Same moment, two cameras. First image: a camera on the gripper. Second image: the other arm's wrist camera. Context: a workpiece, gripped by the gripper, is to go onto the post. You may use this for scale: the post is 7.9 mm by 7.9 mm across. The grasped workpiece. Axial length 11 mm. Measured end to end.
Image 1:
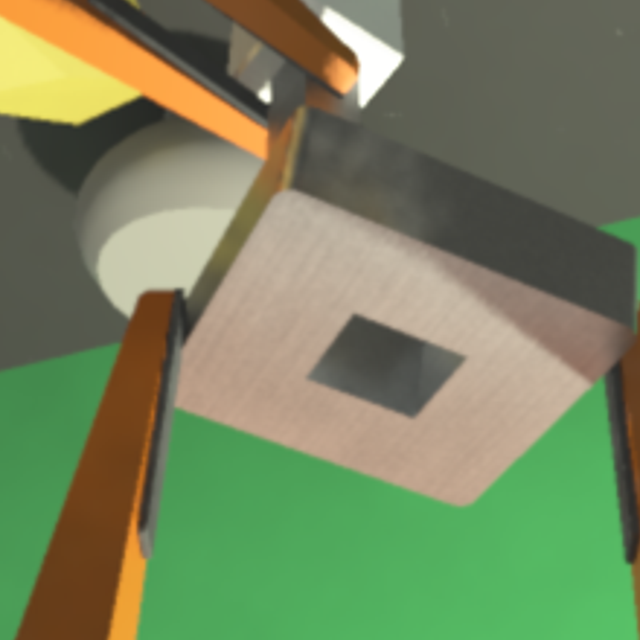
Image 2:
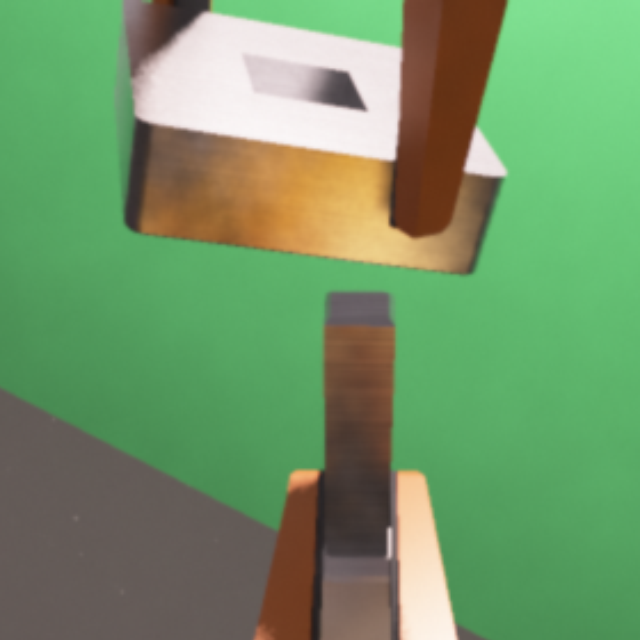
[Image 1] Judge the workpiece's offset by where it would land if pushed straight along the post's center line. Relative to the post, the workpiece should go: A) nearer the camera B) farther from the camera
B

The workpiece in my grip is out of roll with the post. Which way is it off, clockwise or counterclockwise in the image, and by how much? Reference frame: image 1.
Counterclockwise, by 11°.

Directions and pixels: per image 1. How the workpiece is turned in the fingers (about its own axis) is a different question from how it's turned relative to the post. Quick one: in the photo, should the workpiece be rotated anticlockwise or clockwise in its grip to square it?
It should be rotated anticlockwise in its grip.

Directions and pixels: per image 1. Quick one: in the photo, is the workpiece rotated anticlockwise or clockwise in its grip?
It's rotated clockwise in its grip.

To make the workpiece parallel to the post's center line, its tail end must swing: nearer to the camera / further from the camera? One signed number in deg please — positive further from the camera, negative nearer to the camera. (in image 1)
-9

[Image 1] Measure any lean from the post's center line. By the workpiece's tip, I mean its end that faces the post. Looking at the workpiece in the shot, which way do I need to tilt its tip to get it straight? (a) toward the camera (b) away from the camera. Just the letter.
b

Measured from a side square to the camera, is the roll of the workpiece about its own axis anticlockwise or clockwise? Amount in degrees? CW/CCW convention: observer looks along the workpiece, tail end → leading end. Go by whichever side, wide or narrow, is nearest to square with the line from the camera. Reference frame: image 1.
clockwise, 19°
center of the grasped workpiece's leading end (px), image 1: [398, 284]
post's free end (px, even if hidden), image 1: [312, 239]
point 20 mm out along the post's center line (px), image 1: [310, 368]
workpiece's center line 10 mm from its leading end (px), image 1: [386, 362]
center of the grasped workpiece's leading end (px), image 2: [285, 180]
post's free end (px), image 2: [360, 304]
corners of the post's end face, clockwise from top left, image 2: [331, 291], [389, 292], [389, 318], [329, 317]
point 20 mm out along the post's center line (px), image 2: [362, 121]
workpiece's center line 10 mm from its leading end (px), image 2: [302, 88]
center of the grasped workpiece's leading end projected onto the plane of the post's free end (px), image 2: [287, 284]
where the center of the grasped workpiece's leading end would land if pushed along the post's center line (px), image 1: [394, 210]

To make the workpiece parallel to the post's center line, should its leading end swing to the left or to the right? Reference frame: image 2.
right

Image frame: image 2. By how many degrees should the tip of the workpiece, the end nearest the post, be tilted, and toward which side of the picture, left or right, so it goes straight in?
12° to the right
